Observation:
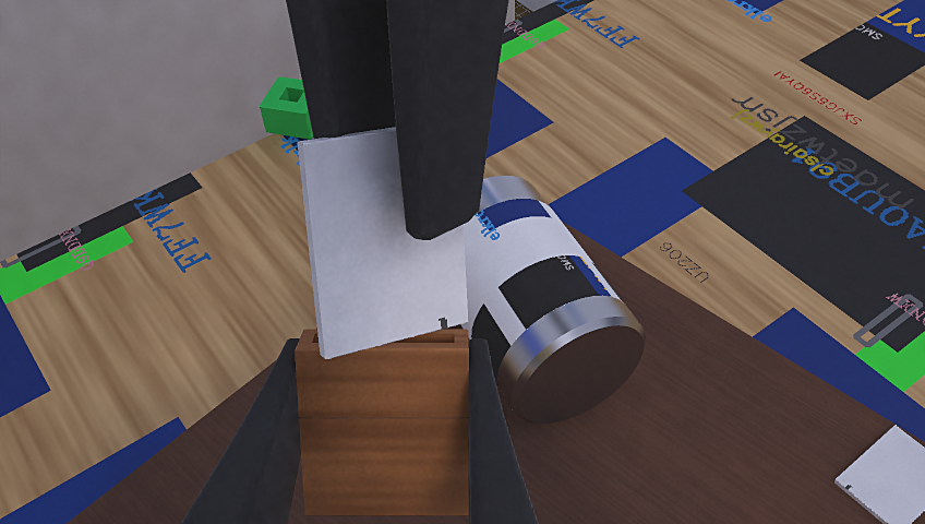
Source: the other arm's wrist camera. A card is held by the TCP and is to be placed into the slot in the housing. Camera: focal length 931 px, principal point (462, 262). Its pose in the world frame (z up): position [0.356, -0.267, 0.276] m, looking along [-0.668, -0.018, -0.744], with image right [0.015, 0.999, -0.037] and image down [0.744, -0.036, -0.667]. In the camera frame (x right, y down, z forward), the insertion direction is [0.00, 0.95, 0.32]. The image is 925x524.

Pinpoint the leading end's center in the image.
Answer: (396, 338)
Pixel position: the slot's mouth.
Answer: (383, 338)
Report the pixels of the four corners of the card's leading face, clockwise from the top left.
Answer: (320, 355), (461, 318), (468, 322), (325, 360)
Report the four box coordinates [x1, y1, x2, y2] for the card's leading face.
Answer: [320, 318, 468, 360]
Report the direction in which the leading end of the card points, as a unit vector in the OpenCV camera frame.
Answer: [0.05, 0.95, 0.32]
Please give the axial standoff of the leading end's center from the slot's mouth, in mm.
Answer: 13 mm
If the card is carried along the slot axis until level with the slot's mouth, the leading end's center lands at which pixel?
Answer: (398, 412)
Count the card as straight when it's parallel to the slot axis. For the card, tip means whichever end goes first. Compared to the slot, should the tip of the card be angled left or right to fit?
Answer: Left.
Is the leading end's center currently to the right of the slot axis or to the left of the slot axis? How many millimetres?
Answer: Right, 2 mm
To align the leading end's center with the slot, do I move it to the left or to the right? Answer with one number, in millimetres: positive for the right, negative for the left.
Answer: -2
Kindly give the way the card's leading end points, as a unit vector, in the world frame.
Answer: [0.49, 0.01, -0.87]
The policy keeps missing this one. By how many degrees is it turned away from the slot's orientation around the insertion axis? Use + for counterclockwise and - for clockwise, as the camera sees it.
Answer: 29.5°
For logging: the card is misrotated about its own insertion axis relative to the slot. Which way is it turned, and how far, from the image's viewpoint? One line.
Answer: counterclockwise 29.5 degrees
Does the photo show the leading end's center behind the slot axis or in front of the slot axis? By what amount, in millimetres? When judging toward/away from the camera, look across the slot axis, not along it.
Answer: In front, 29 mm
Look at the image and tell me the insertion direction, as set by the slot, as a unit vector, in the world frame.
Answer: [0.49, -0.04, -0.87]
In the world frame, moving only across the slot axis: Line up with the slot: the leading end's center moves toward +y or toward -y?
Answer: -y
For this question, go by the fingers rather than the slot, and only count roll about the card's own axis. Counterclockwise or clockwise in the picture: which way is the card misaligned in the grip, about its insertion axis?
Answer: clockwise
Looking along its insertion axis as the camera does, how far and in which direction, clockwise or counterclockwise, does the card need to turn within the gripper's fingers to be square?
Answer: It needs to turn 30.2° counterclockwise in the fingers.
